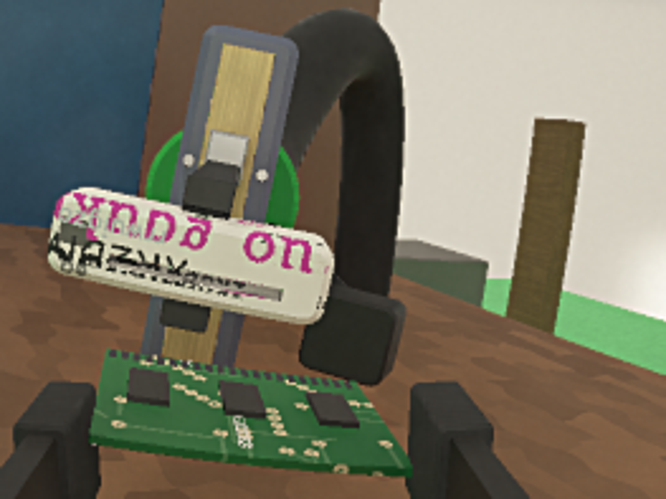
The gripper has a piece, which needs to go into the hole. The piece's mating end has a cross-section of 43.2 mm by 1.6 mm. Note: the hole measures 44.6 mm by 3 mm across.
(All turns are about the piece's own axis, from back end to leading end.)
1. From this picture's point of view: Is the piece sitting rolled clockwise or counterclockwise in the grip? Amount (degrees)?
10° clockwise
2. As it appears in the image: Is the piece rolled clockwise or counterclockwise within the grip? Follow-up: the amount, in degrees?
10° clockwise
